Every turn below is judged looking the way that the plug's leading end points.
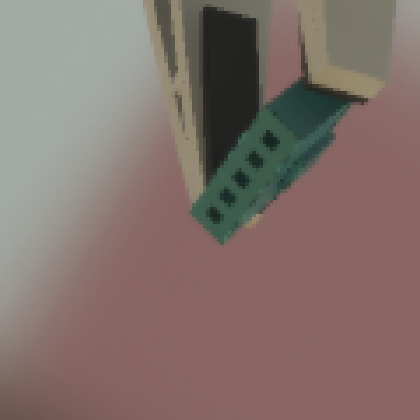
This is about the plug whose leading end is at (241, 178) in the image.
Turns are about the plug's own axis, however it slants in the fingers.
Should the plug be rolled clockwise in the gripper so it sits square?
No
